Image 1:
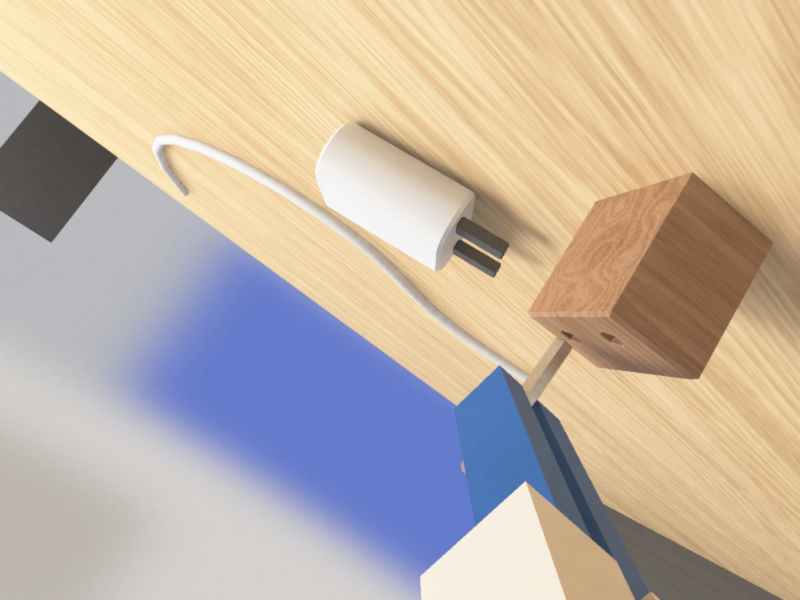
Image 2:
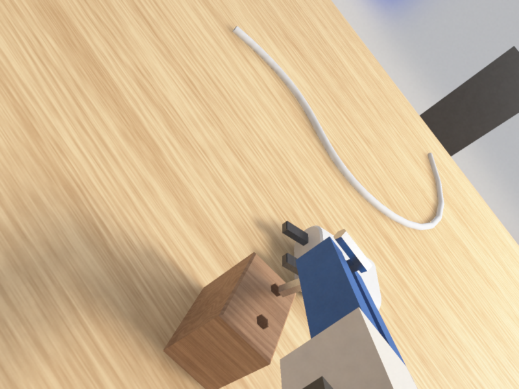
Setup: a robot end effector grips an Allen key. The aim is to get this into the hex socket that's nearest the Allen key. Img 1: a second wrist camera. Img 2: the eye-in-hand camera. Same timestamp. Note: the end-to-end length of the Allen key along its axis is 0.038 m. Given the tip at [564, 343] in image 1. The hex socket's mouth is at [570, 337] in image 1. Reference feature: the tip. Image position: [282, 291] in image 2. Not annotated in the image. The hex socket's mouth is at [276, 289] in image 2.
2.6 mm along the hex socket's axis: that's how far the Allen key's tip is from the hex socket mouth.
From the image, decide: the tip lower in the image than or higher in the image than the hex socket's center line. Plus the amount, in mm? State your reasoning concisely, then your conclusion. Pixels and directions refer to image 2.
Tip at [282, 291], hex socket at [276, 289]
Gap along the axis ≈ 2.6 mm
Pushed straight in, it lands at [277, 293]
Its miss has a component of 4.3 px down in the image
Scale that way ≈ 2.7 px/mm
Offset = 4.3 / 2.7 = 1.6 mm
Answer: 1.6 mm lower
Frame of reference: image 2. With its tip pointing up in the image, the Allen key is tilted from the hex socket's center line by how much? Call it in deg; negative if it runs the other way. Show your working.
Tip at [282, 291]
30 mm back along its center line: [347, 267]
If it were straight, that would be at [342, 254]
The difference has a component of 13.2 px down in the image
At about 3.05 px/mm, that's 13.2 / 3.05 = 4.3 mm
Its back end leans asin(4.3 / 30) = 8° that way, so its tip points up in the image
Answer: 8
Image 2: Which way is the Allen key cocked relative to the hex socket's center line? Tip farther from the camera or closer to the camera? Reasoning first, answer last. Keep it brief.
If it were straight, the Allen key would be seen about 52° from end-on
It's seen about 51° from end-on
Its back end leans 52 - 51 = 1° closer to the camera, so its tip points farther from the camera
Answer: Farther
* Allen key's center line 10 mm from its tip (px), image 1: [540, 377]
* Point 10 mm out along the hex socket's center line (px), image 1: [549, 373]
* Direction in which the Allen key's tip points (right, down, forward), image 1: [0.60, -0.75, 0.28]
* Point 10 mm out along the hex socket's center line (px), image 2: [294, 278]
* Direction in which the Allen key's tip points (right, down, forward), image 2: [-0.71, 0.39, 0.59]
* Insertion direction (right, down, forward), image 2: [-0.66, 0.52, 0.54]
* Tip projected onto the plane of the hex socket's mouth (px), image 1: [569, 334]
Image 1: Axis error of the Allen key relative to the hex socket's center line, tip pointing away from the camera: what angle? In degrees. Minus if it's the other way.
7
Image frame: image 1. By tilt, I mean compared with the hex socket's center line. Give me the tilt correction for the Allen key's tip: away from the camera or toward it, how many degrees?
Toward the camera, 7°
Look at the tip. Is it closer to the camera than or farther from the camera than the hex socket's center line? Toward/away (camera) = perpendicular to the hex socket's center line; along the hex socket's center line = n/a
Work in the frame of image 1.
Closer
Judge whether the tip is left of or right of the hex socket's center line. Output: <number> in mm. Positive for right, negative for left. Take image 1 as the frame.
-0.6
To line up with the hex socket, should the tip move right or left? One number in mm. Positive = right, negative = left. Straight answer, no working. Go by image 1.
0.6
